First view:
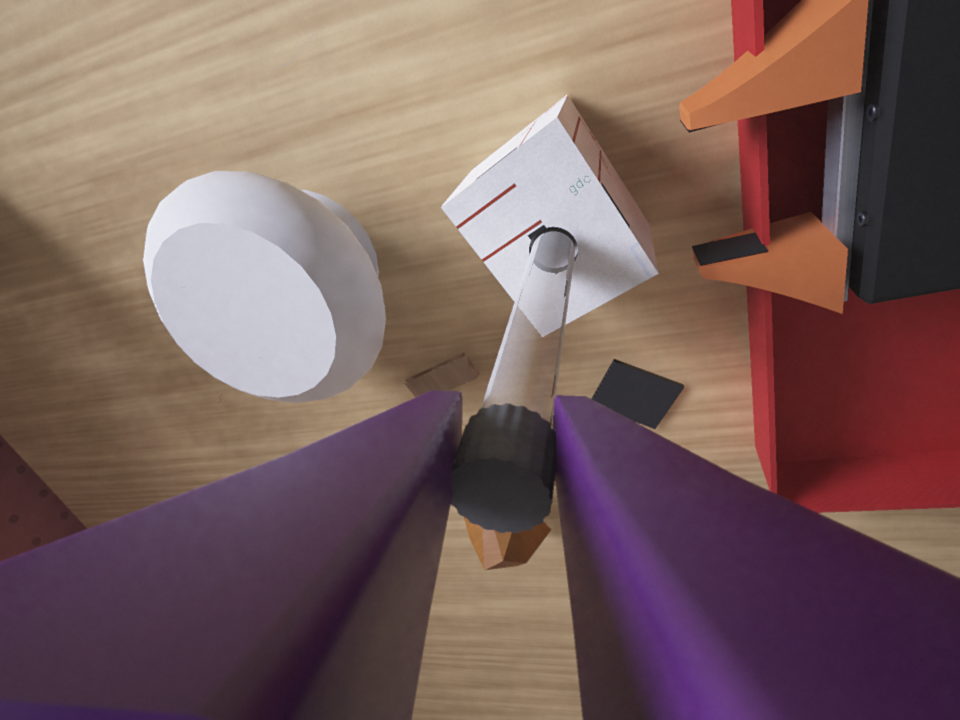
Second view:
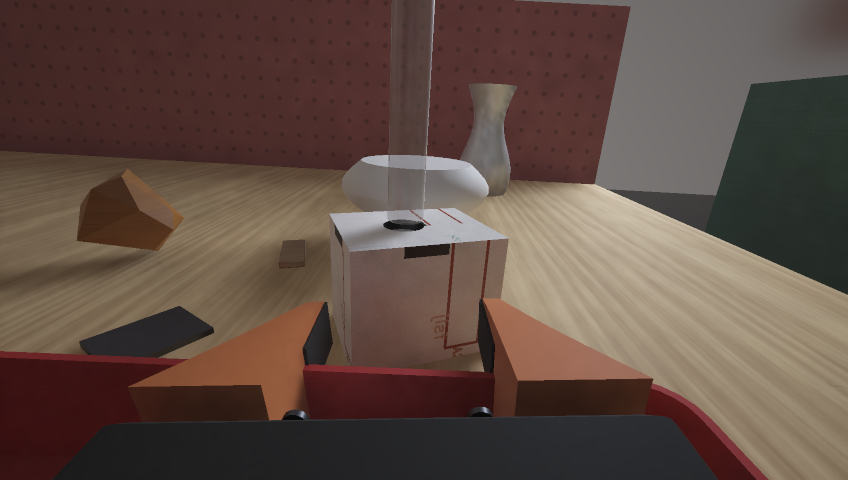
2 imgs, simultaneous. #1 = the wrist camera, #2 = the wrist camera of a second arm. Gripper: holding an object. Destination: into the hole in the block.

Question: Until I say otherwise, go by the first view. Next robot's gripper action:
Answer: It's lined up and straight, so push it straight in.
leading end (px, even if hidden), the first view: (553, 251)
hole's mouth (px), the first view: (553, 250)
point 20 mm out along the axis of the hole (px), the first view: (548, 272)
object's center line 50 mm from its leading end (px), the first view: (538, 317)
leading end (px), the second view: (405, 220)
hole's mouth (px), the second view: (403, 225)
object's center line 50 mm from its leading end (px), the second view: (409, 95)
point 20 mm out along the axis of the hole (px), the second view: (405, 179)
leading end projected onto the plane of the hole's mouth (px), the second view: (405, 225)
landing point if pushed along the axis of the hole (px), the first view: (554, 248)

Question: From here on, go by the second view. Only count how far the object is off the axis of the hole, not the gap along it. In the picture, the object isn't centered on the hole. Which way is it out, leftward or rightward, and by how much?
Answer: Rightward, 1 mm

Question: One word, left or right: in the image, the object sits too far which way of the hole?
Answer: right
